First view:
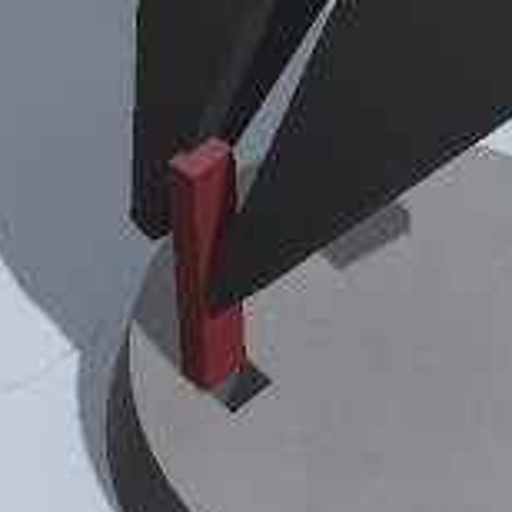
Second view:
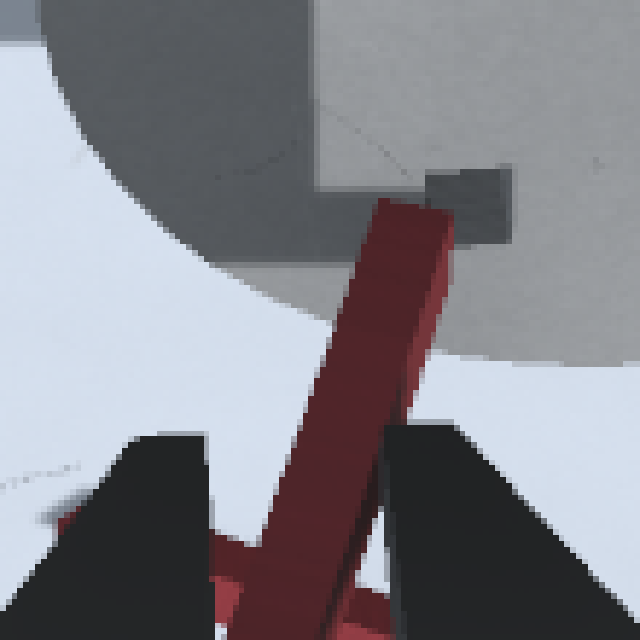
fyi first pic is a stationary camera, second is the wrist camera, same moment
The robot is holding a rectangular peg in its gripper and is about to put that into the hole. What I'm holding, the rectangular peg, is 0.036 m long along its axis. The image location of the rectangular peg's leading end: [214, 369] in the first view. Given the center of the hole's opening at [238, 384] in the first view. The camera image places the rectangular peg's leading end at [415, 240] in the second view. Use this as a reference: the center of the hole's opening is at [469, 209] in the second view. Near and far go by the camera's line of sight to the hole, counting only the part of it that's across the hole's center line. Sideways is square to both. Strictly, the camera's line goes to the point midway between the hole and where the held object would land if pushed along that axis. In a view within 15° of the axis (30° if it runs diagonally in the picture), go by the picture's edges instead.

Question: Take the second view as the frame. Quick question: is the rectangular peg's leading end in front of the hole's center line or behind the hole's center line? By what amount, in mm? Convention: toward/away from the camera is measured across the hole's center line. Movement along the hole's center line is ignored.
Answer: 1 mm behind

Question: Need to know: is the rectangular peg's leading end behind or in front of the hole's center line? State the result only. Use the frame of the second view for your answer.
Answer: Behind

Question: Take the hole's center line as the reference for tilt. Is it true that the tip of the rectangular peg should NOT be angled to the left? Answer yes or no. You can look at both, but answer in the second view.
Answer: no

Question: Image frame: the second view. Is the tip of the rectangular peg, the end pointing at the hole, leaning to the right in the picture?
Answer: Yes

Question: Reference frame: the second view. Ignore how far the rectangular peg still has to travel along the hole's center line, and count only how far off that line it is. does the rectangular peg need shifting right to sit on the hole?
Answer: yes

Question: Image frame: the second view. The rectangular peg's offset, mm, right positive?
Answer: -3 mm
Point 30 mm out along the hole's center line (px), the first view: [287, 251]
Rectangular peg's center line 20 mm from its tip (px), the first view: [206, 252]
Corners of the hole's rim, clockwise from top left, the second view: [426, 174], [513, 167], [511, 244], [426, 251]
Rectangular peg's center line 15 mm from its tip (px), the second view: [349, 440]
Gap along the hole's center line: 1 mm
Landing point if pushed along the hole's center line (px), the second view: [414, 228]
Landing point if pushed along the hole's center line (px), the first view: [212, 373]
